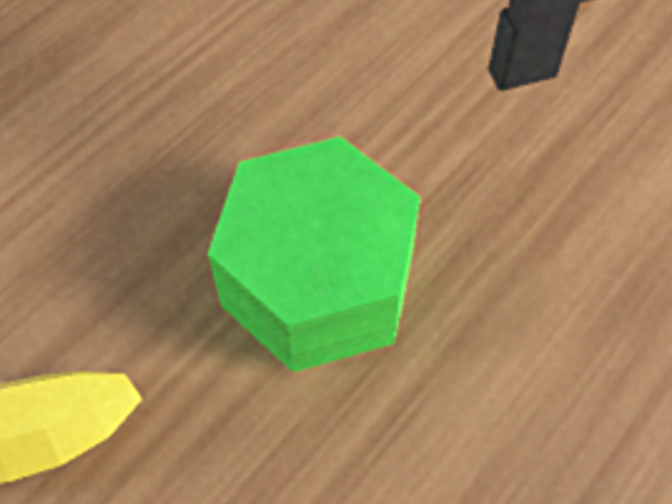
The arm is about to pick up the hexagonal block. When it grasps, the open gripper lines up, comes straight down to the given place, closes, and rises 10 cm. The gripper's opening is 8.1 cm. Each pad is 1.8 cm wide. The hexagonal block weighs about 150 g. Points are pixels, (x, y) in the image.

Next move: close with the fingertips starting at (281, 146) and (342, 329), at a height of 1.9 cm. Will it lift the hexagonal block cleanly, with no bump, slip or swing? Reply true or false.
false
